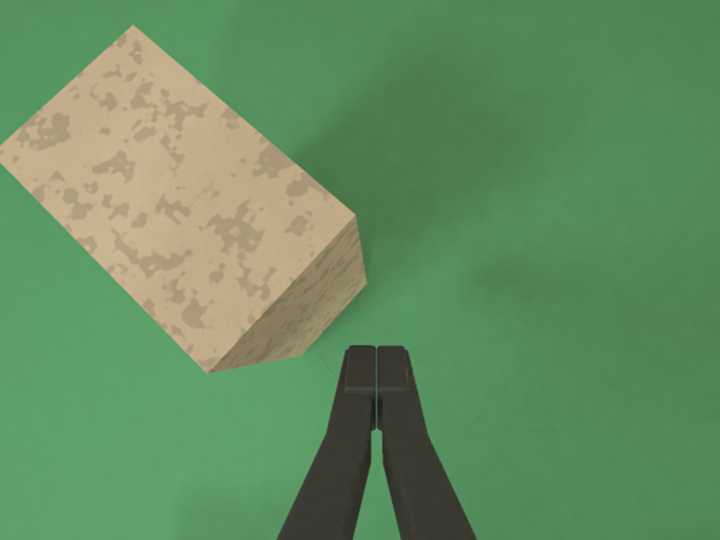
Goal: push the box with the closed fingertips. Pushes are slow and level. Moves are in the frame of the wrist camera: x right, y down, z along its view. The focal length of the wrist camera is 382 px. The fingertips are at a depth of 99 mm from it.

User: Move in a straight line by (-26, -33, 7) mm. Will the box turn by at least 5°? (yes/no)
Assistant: yes
